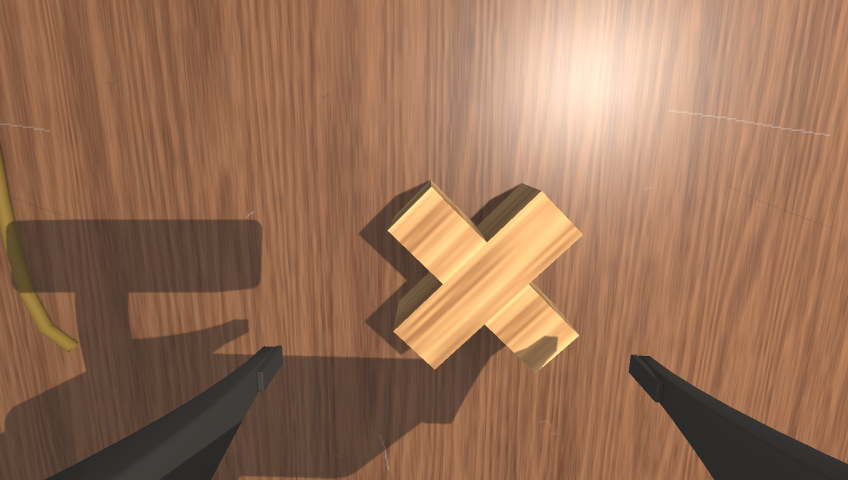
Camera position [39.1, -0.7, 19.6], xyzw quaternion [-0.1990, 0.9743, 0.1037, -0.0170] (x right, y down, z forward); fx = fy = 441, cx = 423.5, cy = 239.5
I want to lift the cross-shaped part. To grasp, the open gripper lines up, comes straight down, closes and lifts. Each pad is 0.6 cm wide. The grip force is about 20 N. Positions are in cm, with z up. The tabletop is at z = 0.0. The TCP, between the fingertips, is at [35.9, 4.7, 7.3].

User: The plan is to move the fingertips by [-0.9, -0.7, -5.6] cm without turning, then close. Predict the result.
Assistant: It's held firmly, and lifts cleanly.

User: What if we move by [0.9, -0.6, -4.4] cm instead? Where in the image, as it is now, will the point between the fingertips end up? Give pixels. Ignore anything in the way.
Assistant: [434, 283]

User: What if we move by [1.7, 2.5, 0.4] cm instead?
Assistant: [371, 413]
